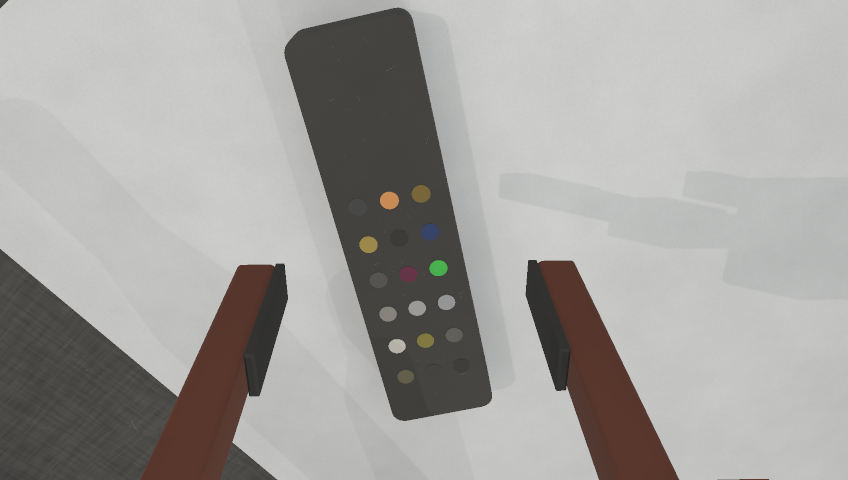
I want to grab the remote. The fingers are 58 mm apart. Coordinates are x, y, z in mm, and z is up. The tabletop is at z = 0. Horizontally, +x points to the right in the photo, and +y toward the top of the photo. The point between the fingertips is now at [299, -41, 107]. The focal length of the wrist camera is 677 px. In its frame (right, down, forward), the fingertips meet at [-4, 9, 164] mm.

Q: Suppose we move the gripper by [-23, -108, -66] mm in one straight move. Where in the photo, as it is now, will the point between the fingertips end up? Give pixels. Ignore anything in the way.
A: [351, 434]

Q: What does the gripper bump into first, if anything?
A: Nothing

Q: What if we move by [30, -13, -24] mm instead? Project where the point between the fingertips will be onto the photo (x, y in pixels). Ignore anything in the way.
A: [511, 274]

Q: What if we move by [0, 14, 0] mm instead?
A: [405, 226]

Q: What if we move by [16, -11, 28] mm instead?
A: [484, 387]

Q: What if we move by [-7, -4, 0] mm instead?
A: [378, 292]

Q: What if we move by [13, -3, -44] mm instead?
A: [450, 215]

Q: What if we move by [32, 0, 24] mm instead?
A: [560, 332]
